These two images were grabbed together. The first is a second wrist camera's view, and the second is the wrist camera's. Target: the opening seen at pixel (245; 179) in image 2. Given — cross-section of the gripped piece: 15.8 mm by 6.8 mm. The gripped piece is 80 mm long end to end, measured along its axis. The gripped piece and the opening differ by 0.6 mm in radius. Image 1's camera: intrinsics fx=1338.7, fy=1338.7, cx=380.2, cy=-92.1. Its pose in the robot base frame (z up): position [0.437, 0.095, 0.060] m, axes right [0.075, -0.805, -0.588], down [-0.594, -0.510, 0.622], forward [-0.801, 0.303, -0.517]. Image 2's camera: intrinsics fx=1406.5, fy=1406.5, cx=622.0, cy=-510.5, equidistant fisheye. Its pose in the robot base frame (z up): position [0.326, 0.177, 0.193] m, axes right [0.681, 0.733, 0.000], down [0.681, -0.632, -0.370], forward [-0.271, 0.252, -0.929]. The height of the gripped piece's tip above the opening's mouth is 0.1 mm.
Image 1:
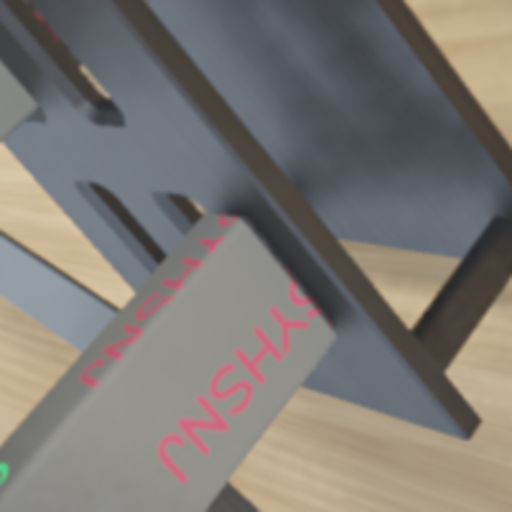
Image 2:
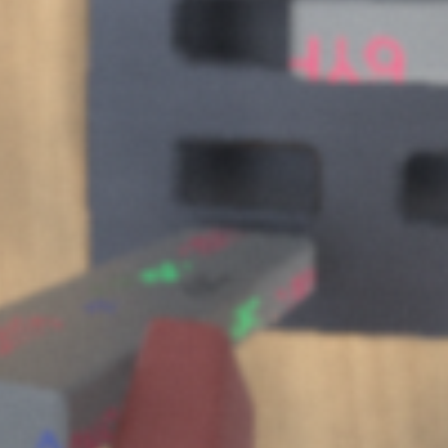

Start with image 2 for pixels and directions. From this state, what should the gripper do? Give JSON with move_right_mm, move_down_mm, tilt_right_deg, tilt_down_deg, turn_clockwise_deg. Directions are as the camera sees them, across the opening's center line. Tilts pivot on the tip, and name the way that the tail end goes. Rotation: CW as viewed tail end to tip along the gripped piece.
{"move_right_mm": -0.8, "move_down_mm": -10.0, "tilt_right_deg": 0, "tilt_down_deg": 0, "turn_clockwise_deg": -1}
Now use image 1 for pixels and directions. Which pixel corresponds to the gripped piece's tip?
(276, 270)
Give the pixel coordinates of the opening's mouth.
(226, 261)
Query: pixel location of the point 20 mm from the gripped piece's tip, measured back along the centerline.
(125, 452)
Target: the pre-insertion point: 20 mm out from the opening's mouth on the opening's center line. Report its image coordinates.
(81, 431)
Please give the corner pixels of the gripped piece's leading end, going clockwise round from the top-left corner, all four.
(215, 211), (246, 217), (336, 328), (303, 319)
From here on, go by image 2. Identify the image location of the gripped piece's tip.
(250, 258)
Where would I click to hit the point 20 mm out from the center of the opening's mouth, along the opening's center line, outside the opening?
(197, 197)
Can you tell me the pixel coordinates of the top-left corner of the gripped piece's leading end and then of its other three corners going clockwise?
(193, 231), (309, 242), (309, 285), (193, 274)
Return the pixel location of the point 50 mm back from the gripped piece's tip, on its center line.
(107, 340)
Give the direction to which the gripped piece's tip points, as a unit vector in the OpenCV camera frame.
[0.00, 0.37, 0.93]
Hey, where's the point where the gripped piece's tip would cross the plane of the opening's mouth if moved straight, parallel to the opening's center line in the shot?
(251, 258)
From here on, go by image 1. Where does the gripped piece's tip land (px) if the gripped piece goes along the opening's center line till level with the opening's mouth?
(277, 269)
